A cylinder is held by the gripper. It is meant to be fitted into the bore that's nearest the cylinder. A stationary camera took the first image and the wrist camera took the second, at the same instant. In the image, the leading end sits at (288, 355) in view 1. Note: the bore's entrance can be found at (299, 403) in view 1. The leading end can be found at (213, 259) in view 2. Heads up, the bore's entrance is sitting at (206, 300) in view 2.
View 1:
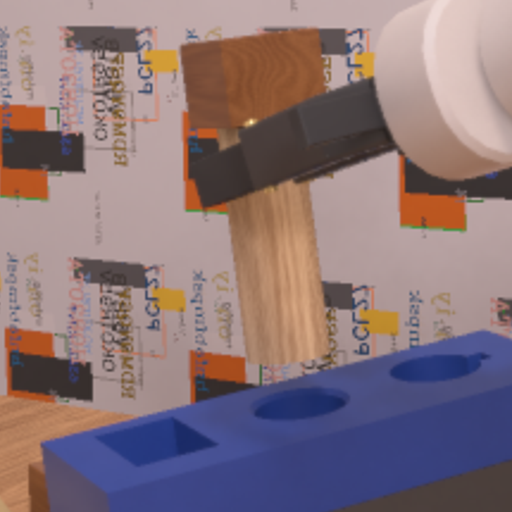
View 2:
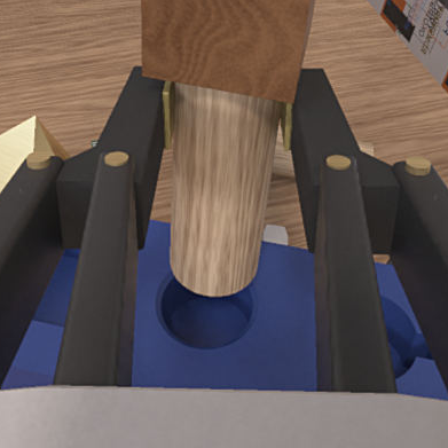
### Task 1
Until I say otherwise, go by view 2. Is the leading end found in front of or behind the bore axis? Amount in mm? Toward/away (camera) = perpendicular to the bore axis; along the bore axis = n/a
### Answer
Behind, 5.8 mm
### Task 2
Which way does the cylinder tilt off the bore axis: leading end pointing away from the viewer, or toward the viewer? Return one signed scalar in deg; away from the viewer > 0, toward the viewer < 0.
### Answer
-4
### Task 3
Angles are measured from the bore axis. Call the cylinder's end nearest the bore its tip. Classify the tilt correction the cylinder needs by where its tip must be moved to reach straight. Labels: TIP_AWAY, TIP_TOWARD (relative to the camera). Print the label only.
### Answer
TIP_AWAY
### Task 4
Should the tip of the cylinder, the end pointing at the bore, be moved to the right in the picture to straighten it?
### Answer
Yes
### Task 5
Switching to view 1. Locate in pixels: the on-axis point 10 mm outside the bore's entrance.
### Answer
(295, 375)
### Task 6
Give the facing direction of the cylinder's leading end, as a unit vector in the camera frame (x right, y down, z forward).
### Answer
[0.13, 0.99, 0.04]
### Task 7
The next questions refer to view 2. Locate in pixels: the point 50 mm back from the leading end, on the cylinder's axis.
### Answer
(224, 144)
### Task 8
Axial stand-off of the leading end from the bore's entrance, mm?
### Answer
15.3 mm
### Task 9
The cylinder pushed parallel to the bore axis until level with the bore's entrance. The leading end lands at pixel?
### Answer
(214, 285)
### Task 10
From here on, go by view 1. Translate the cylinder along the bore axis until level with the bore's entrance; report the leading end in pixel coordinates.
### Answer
(294, 398)
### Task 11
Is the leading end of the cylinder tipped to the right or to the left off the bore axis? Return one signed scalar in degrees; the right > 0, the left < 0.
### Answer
0
